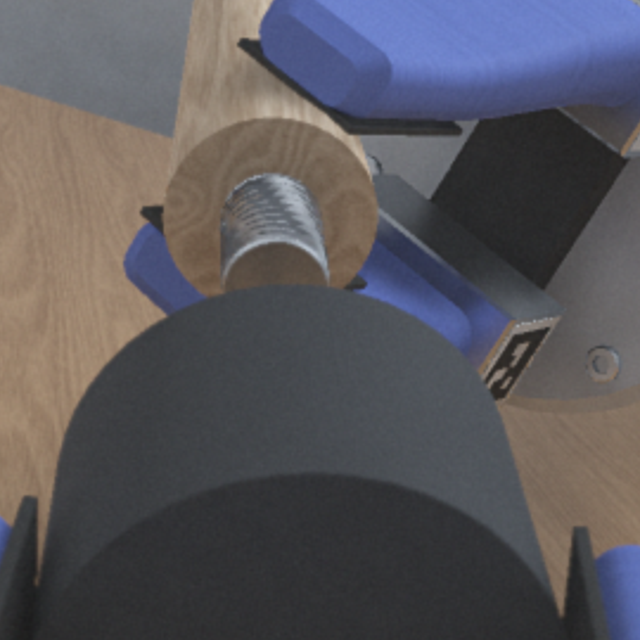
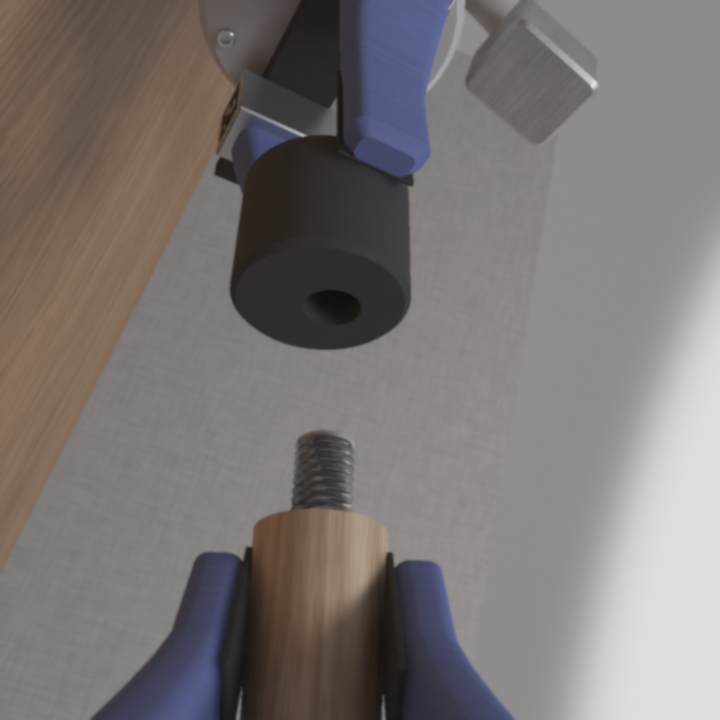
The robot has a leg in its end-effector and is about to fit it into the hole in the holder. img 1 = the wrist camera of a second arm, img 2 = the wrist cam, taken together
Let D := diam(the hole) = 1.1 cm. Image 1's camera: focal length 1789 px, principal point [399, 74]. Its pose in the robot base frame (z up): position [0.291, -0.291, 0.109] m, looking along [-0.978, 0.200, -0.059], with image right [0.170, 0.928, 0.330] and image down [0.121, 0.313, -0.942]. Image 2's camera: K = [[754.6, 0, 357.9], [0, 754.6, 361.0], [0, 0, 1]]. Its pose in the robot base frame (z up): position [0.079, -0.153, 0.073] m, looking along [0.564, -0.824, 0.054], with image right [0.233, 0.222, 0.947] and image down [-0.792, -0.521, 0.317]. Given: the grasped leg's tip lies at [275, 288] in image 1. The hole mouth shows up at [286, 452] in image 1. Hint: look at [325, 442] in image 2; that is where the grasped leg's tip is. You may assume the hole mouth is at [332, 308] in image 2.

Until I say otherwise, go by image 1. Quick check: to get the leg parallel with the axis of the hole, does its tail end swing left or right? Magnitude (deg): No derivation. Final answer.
0 degrees

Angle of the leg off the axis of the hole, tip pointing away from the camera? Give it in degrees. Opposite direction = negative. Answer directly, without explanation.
0
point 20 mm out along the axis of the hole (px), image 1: [277, 328]
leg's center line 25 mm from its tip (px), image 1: [268, 181]
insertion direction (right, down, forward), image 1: [0.09, 0.32, -0.94]
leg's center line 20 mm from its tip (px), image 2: [319, 561]
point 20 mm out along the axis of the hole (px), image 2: [327, 401]
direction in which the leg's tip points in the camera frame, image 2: [0.02, -0.84, 0.54]
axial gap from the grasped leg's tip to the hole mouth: 27.8 mm
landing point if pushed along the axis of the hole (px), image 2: [332, 307]
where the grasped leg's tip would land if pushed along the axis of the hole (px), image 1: [287, 453]
